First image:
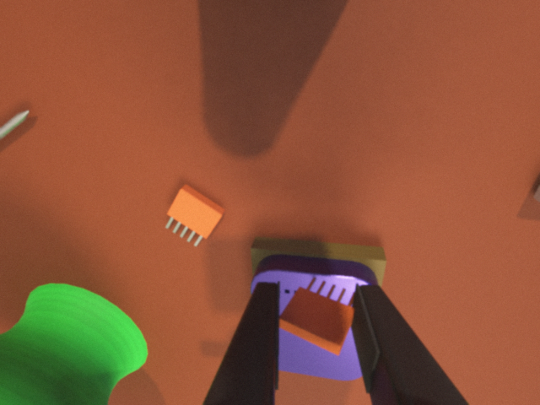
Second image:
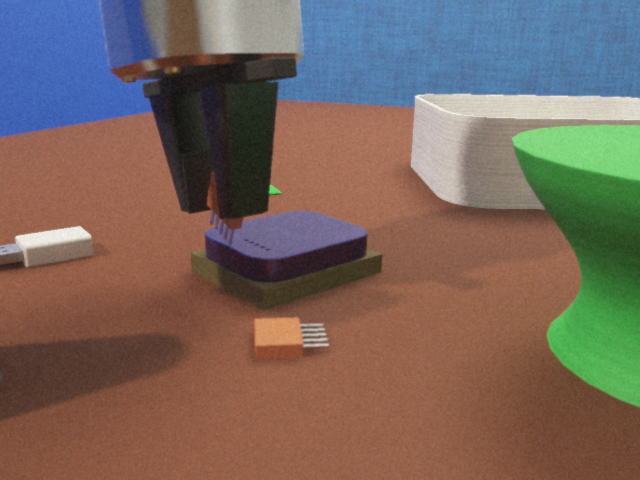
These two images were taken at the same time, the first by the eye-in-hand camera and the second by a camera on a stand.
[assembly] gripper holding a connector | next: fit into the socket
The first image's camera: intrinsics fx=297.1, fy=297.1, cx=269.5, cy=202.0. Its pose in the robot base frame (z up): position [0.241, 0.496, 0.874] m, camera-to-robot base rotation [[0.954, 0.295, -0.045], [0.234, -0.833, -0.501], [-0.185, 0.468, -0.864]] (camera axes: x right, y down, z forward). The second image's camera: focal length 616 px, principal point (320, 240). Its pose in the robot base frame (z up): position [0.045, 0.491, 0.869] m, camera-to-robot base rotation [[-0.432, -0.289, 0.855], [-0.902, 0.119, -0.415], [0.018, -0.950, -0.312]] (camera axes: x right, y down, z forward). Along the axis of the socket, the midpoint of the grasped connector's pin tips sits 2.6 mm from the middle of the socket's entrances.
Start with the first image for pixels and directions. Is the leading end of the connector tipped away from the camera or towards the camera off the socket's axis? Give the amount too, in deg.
0°
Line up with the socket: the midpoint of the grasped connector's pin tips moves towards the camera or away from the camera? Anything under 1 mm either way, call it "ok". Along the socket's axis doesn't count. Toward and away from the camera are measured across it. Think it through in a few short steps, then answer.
The first image: leading end at (334, 285), socket at (296, 292)
The second image: leading end at (220, 233), socket at (256, 244)
Let g be the gap along the axis, d the offset away from the first image's camera, and s the offset to the right in the first image
s ≈ 12.9 mm
In the first image it looks -4.5 mm out along the axis: 0.71 g + 0.7 d - 0.06 s = -4.5
In the second image it looks -13.9 mm across the axis (right is positive): 0.83 d - 0.56 s = -13.9
Solving: g = 2.7 mm, d = -8.0 mm
=> away
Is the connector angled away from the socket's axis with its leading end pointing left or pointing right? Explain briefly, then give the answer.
Leading end at (334, 285)
20 mm back along its center line: (311, 329)
If it were straight, that would be at (334, 336)
The difference has a component of 23.8 px left
At about 3.61 px/mm, that's 23.8 / 3.61 = 6.6 mm
Its tail end leans asin(6.6 / 20) = 19° that way, so its leading end points right
=> right
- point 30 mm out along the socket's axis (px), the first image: (284, 371)
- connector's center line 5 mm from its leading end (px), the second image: (222, 222)
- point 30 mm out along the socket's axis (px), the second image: (255, 166)
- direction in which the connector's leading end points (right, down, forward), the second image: [-0.24, 0.82, 0.53]
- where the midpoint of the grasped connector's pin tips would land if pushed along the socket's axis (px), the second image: (220, 240)
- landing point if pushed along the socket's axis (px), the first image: (334, 280)
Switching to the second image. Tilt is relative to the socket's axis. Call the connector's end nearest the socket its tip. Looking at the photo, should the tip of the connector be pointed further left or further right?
It should be pointed further right.
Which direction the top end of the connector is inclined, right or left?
It is inclined to the right.
